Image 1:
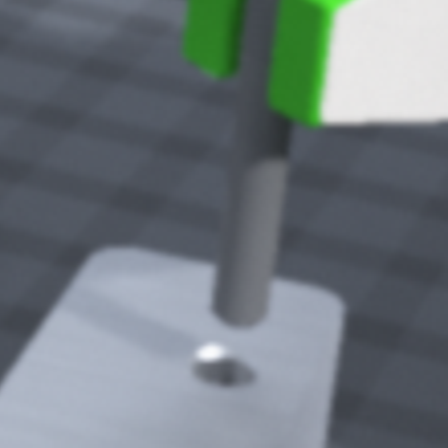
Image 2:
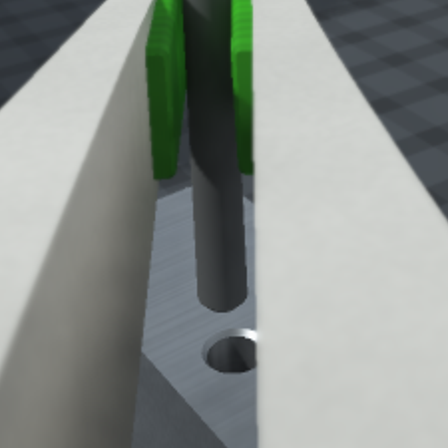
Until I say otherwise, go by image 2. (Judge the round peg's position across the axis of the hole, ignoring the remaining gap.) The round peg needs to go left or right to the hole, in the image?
Right
